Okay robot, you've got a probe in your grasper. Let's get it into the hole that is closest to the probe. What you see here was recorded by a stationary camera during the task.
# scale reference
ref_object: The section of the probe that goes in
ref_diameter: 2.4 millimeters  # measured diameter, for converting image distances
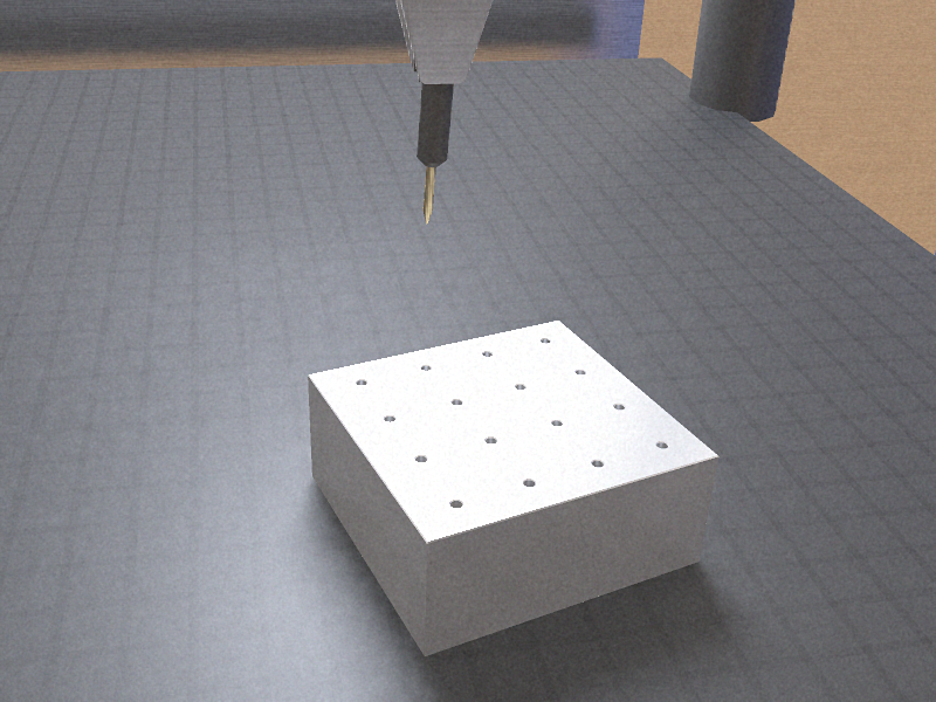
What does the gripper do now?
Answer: Swing the probe's back end 3° to the left, pivoting on its lower end. Shift the probe 0.6 mm to the right. Then slide it straight in.

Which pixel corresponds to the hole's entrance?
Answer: (426, 367)

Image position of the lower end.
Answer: (426, 223)

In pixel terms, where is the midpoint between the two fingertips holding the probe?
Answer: (438, 76)

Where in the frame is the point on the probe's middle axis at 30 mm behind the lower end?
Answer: (435, 111)

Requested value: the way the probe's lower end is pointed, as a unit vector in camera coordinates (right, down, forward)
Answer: [-0.09, 0.85, 0.52]

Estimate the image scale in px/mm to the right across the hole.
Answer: 3.6

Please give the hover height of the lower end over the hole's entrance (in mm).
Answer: 43.1 mm

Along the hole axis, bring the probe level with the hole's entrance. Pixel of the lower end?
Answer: (424, 367)
